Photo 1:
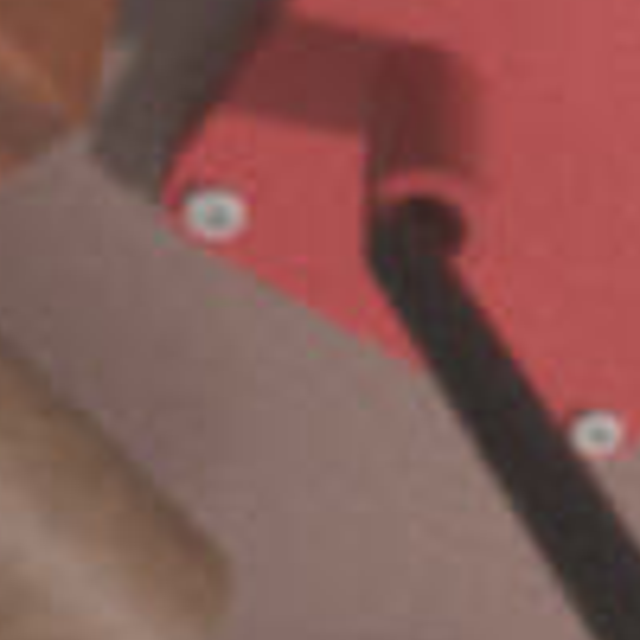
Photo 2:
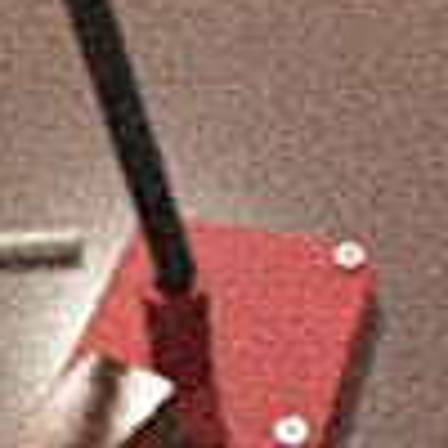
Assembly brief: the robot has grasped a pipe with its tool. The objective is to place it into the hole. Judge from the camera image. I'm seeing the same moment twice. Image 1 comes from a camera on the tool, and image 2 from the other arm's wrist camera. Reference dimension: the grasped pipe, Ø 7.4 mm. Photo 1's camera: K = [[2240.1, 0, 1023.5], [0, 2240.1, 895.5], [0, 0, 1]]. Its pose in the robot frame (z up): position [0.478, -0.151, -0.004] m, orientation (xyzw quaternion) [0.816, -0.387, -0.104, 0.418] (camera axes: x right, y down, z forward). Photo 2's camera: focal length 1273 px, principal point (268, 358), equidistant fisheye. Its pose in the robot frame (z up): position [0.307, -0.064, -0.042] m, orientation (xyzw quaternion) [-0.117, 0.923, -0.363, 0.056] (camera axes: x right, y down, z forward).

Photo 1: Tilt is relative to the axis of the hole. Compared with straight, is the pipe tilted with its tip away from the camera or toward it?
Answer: It's tilted with its tip away from the camera.
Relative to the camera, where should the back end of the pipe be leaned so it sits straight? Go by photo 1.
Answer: Away from the camera
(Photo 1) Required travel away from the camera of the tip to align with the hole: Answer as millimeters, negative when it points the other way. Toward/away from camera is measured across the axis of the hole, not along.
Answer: -0.6
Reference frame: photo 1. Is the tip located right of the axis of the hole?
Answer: no
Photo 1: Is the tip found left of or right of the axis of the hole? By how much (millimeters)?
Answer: left, 2.3 mm
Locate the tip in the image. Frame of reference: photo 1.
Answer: (399, 250)
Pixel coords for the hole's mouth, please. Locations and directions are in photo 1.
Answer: (425, 229)
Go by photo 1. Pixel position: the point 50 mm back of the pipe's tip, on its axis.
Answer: (573, 524)
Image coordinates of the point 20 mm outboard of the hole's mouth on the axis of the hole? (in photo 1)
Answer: (422, 356)
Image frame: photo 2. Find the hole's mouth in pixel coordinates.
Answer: (173, 282)
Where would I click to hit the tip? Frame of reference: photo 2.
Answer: (178, 277)
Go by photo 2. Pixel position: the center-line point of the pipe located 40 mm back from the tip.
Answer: (109, 67)
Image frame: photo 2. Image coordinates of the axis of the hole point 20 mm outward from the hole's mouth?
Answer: (165, 195)
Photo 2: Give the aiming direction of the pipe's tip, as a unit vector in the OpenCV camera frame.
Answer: [0.25, 0.81, 0.53]
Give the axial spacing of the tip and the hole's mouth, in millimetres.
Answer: 3.1 mm
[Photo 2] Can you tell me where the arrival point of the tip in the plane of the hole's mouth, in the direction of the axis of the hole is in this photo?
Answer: (180, 290)
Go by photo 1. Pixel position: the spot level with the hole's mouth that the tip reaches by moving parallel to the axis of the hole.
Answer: (400, 231)
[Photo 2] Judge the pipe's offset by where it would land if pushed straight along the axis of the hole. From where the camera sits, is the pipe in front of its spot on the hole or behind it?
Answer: in front
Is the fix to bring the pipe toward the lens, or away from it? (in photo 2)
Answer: Away from the lens, 2.2 mm.
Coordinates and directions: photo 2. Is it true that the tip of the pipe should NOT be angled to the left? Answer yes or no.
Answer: no
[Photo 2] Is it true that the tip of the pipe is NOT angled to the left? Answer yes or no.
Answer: yes
